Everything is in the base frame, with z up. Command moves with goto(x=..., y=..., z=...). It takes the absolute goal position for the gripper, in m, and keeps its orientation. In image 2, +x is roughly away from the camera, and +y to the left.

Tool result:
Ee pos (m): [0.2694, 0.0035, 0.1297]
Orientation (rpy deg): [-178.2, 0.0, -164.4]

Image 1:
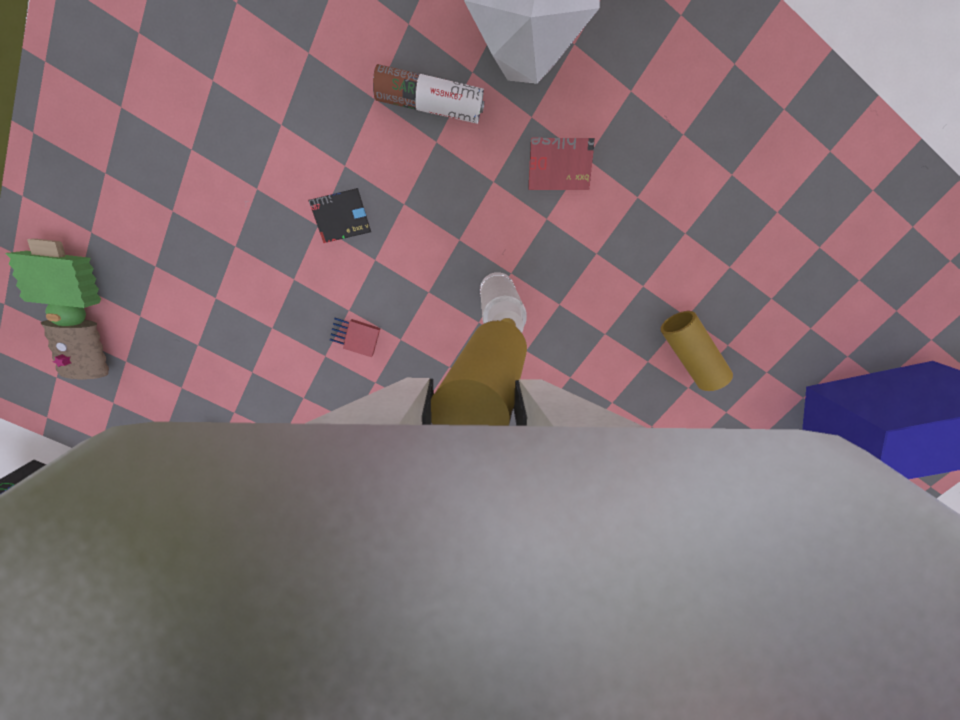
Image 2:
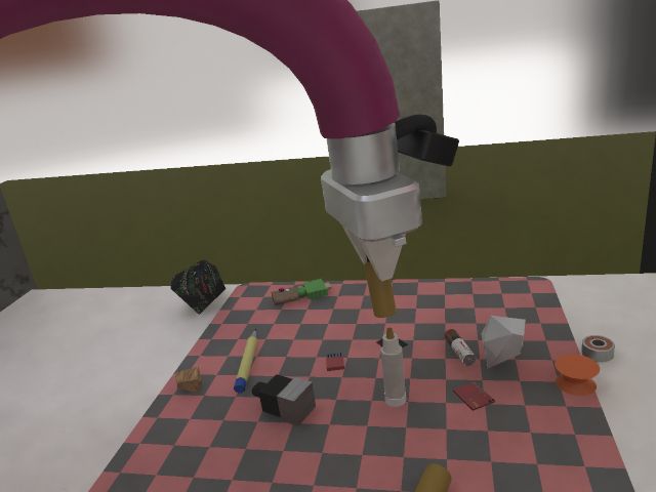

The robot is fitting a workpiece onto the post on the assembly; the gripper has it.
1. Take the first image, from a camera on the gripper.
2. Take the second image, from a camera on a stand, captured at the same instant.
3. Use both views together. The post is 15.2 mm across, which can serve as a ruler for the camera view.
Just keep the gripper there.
goto(x=0.2694, y=0.0035, z=0.1297)
